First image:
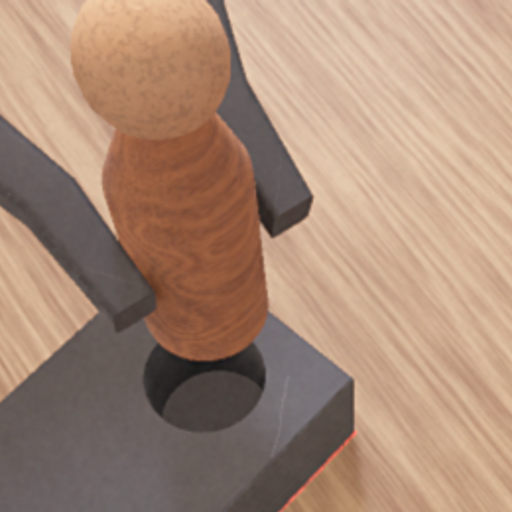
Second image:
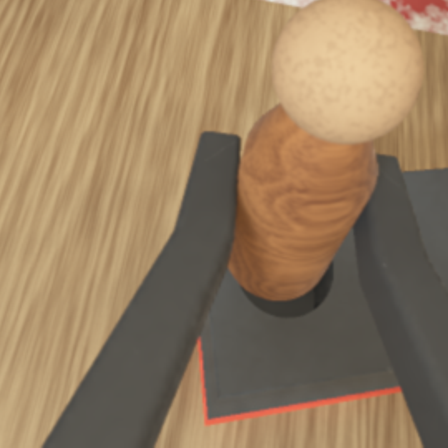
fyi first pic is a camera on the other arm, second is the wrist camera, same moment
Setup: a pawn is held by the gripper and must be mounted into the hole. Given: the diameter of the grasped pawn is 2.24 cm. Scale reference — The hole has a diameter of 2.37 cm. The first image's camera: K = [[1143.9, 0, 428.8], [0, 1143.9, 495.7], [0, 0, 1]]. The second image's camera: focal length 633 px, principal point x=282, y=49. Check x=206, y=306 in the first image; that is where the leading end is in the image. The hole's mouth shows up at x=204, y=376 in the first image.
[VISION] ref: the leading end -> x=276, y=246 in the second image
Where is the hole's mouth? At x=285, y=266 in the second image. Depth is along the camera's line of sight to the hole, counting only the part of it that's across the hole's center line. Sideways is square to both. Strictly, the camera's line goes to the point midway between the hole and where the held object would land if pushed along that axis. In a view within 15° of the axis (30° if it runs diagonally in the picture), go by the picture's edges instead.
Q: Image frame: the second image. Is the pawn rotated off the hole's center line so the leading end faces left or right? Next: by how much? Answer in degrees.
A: 1° right
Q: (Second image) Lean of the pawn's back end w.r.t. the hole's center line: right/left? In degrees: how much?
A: 1° left
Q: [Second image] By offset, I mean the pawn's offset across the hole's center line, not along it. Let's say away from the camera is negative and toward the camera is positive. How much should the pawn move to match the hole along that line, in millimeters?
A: -5 mm
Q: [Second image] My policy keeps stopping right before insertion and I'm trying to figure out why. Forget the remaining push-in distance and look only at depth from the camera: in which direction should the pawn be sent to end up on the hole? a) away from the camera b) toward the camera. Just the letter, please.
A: a
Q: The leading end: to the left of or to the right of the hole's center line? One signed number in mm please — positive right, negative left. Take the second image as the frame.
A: -4
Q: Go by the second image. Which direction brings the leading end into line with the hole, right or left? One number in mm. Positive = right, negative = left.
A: +4
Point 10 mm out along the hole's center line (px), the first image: x=198, y=353
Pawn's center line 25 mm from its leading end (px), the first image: x=189, y=228
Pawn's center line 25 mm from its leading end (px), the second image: x=296, y=195
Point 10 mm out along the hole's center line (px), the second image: x=293, y=250
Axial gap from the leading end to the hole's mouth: 18 mm
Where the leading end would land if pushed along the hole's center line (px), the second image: x=263, y=275
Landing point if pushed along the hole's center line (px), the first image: x=218, y=351
